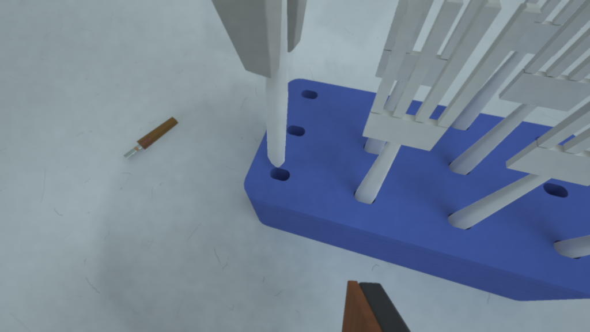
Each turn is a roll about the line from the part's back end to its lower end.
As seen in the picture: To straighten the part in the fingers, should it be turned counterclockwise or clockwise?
counterclockwise
